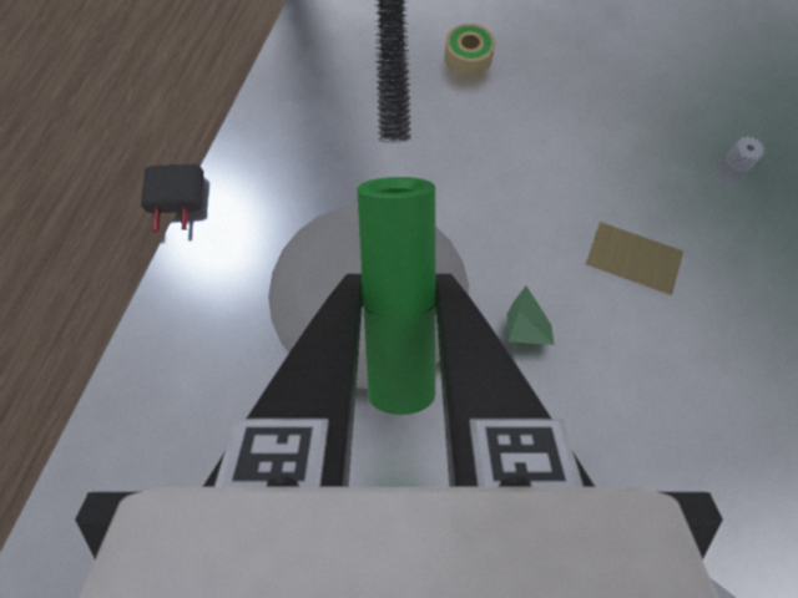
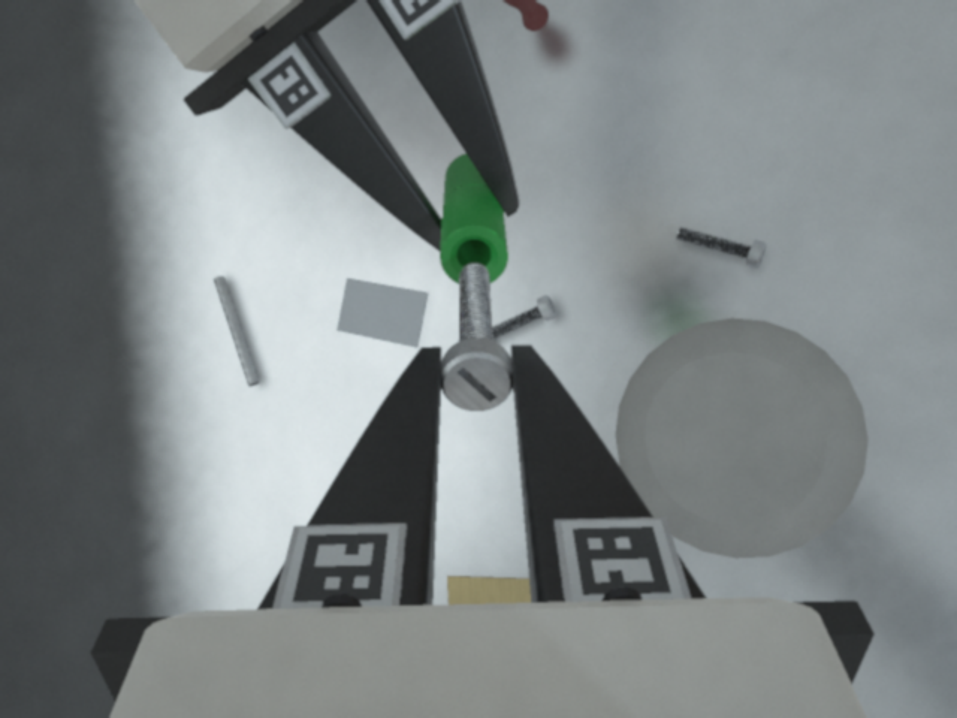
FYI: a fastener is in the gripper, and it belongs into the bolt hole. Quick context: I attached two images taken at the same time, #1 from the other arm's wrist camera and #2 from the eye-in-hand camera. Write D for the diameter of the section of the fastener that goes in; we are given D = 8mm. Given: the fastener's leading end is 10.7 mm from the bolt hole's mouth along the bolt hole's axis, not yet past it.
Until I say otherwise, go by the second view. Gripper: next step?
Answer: It's lined up and straight, so slide it straight in.
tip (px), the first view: x=394, y=139
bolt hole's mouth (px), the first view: x=396, y=185
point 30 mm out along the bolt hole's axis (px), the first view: x=392, y=49
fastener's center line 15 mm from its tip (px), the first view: x=392, y=70
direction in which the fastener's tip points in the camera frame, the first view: [0.02, 0.91, 0.42]
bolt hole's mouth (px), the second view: x=474, y=258
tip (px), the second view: x=474, y=276
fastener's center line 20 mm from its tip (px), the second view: x=475, y=315
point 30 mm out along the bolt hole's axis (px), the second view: x=475, y=314
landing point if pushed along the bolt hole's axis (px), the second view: x=474, y=258
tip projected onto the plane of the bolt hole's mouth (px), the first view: x=396, y=185
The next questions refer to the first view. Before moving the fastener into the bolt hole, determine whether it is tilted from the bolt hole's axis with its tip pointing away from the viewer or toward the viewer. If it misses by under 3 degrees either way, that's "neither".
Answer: neither
